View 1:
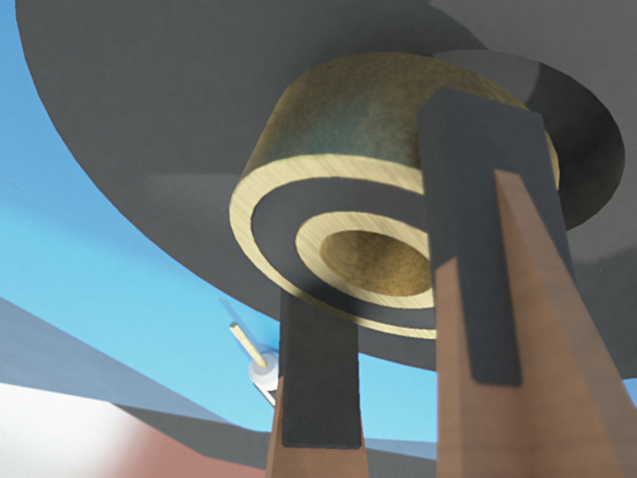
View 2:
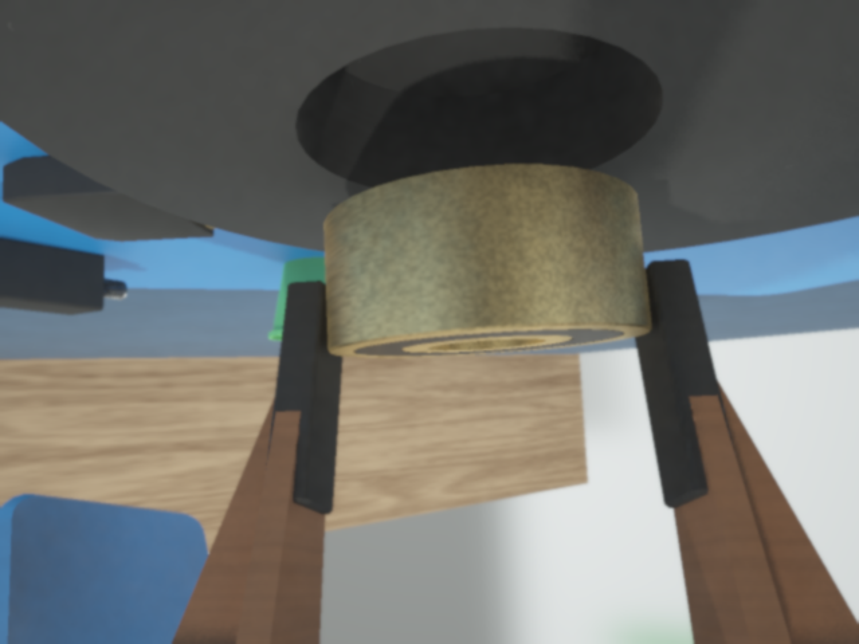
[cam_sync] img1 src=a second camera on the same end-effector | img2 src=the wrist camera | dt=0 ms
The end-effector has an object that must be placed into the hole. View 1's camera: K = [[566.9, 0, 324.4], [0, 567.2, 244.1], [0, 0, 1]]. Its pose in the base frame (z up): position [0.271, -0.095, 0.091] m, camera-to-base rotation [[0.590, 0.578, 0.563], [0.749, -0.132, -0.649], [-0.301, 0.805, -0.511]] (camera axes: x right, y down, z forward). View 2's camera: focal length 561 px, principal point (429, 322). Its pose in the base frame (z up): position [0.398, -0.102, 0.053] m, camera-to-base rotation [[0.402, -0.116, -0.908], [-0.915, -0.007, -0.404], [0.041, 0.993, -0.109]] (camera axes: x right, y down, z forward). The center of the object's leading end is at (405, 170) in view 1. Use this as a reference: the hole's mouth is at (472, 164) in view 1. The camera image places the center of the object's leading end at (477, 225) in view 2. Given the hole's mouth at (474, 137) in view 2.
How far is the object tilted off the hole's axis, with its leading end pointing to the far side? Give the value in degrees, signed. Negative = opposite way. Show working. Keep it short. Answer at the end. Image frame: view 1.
If it were straight, the object would be seen about 50° from end-on
It's seen about 51° from end-on
Its tail end leans 51 - 50 = 1° to the far side, so its leading end points to the near side
Answer: -1
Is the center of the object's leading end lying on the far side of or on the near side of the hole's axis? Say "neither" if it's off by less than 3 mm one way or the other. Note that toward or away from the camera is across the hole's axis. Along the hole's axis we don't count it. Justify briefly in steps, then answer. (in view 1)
View 1: leading end at (405, 170), hole at (472, 164)
View 2: leading end at (477, 225), hole at (474, 137)
Let g be the gap along the axis, d the offset away from view 1's camera, and s the offset to the right in view 1
s ≈ -10.5 mm
In view 1 it looks 3.0 mm out along the axis: 0.74 g + 0.67 d + 0.05 s = 3.0
In view 2 it looks 12.8 mm out along the axis: 0.91 g - 0.15 d - 0.38 s = 12.8
Solving: g = 8.9 mm, d = -4.6 mm
Answer: Near side
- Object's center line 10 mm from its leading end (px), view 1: (390, 219)
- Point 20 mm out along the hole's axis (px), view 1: (451, 257)
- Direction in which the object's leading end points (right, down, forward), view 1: [0.30, -0.82, 0.49]
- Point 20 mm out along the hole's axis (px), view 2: (482, 282)
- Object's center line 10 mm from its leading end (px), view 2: (482, 289)
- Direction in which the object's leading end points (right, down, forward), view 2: [-0.06, -0.99, 0.12]
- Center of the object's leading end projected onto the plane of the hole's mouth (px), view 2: (474, 169)
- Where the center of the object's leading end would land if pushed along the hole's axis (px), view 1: (417, 132)
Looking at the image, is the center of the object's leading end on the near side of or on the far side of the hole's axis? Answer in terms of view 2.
Far side
